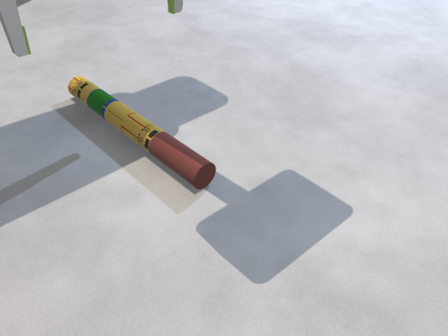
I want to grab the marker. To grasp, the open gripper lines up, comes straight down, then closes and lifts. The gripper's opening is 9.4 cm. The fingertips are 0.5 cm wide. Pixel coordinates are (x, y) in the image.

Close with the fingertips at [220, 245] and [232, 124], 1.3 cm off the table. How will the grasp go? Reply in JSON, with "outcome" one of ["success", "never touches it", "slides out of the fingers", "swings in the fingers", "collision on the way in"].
{"outcome": "never touches it"}
